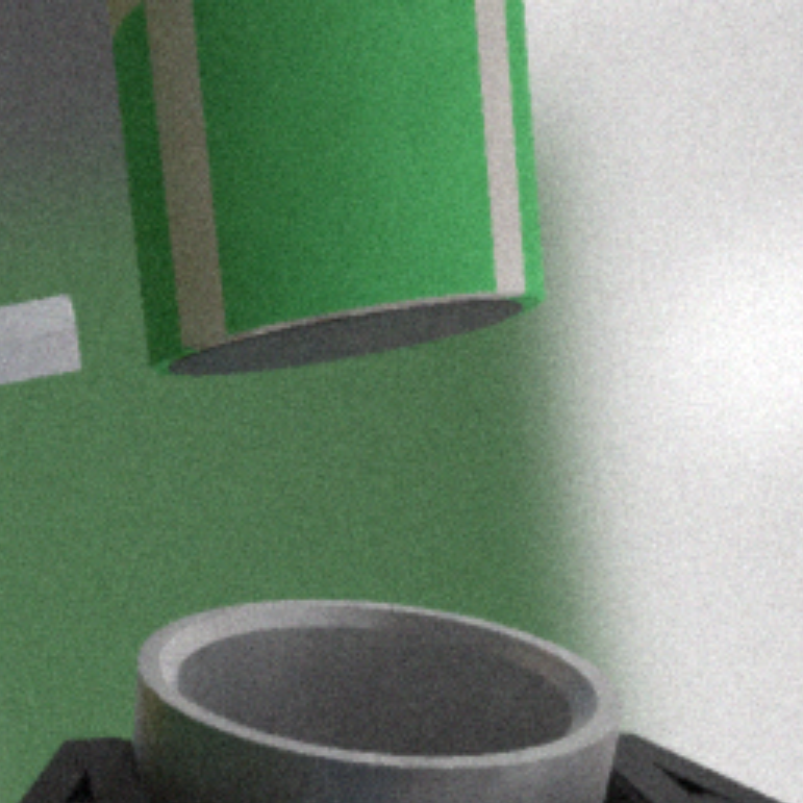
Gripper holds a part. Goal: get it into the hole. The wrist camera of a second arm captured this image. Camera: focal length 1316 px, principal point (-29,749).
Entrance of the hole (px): (370,670)
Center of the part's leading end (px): (339,342)
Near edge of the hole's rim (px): (366,744)
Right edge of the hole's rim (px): (575,690)
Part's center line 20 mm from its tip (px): (310,34)
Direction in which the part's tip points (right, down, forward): [0.14, 0.98, 0.15]
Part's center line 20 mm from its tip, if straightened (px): (376,10)
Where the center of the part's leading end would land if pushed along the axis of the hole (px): (306,638)

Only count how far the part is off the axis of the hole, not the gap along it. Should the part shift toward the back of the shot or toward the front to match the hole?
Toward the front

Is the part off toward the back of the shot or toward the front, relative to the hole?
Toward the back

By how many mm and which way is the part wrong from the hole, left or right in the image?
4.7 mm left

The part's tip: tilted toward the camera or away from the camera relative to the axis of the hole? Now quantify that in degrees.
Toward, 12.7 degrees

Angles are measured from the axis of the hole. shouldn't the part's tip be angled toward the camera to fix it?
no
